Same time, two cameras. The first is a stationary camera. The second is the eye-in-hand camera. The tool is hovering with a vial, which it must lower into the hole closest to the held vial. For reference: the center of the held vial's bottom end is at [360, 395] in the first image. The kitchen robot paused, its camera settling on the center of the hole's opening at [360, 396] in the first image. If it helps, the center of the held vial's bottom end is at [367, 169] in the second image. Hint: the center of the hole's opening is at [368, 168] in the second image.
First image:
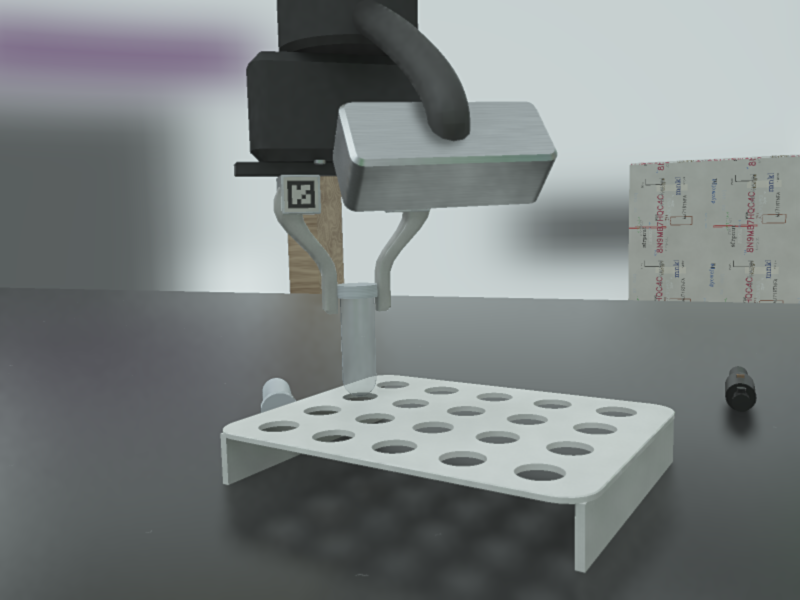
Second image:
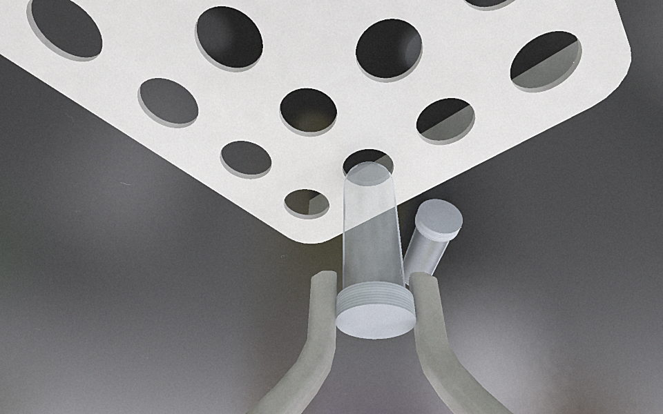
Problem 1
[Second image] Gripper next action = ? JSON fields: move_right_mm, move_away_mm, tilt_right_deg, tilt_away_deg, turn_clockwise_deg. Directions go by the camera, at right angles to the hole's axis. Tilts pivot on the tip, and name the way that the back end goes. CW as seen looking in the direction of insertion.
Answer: {"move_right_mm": 0.1, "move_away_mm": -0.2, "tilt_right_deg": 0, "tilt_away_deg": 0, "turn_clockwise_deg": 0}
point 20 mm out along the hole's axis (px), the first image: [358, 354]
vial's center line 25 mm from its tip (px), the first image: [358, 343]
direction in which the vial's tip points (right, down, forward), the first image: [0.02, 0.99, 0.11]
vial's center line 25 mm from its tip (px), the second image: [370, 230]
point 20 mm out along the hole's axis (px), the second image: [370, 215]
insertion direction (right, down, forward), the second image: [0.03, -0.75, 0.66]
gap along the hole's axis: 0.4 mm
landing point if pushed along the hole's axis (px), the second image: [367, 169]
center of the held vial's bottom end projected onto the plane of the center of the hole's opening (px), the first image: [360, 396]
